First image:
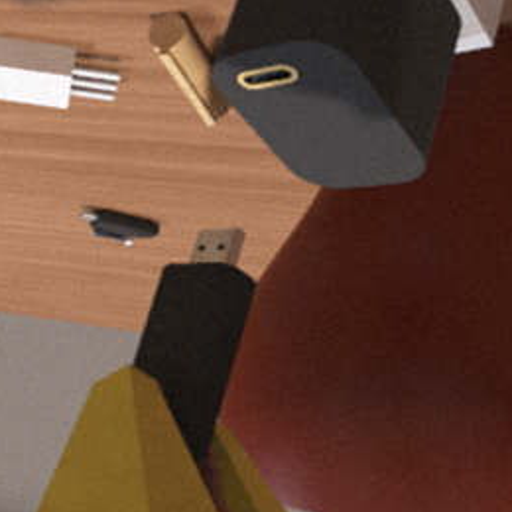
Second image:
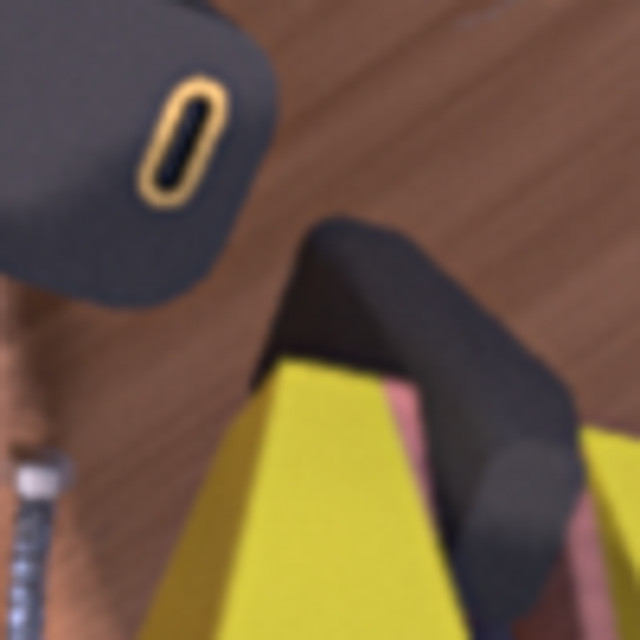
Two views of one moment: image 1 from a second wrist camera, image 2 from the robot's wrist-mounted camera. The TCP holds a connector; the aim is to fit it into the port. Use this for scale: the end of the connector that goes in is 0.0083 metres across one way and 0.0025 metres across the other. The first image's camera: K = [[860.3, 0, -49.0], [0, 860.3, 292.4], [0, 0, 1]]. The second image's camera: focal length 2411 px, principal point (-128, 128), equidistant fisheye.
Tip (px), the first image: (222, 231)
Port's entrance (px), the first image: (267, 77)
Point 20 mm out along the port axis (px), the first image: (232, 181)
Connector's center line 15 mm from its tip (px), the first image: (194, 321)
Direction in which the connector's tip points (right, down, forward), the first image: [0.34, -0.92, 0.21]
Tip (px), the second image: (299, 288)
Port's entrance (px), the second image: (182, 143)
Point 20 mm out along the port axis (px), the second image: (266, 233)
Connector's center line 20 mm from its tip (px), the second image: (397, 398)
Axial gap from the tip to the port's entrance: 2.9 cm
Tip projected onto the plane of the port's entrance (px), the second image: (174, 150)
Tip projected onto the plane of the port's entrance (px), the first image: (272, 77)
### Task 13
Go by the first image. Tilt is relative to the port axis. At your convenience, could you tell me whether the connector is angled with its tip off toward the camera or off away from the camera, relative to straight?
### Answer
Toward
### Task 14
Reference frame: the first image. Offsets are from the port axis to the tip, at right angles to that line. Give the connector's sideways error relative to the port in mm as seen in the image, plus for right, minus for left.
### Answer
+1 mm
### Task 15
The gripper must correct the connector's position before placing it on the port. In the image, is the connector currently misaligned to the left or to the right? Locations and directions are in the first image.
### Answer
To the right
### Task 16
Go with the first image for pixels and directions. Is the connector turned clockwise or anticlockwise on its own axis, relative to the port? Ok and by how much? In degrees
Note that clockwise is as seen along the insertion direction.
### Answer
3.9 deg anticlockwise
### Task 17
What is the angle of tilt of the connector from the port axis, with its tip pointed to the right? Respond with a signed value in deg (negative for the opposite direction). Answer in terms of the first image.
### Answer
-1.1
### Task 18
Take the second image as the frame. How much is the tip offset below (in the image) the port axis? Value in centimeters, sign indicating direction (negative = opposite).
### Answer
0.1
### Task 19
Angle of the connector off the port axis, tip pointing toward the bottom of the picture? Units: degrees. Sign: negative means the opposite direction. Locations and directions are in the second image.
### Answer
2.9
